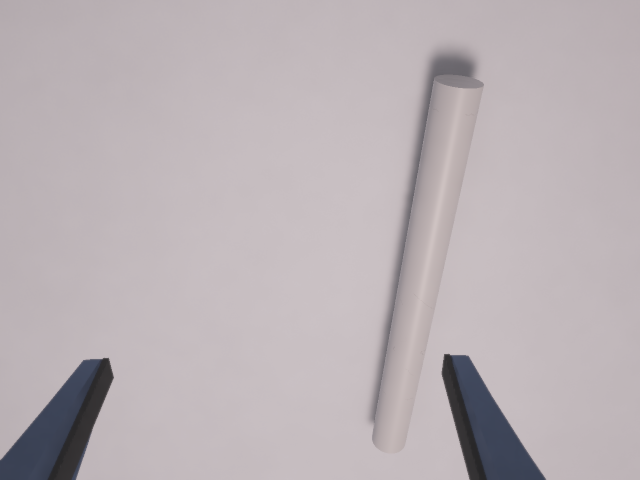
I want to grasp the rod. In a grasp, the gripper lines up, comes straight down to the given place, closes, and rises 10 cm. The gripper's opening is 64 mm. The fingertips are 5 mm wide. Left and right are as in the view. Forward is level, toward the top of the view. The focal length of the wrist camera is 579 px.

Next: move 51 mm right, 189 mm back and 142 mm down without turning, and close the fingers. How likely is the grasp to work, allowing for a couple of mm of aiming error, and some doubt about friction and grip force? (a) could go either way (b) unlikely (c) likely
b

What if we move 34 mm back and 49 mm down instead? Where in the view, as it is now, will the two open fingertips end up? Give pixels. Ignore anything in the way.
(182, 335) and (398, 333)

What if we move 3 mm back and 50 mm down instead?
(169, 245) and (406, 242)

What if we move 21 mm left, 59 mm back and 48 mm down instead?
(125, 401) and (328, 399)

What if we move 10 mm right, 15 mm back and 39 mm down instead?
(204, 306) and (446, 304)
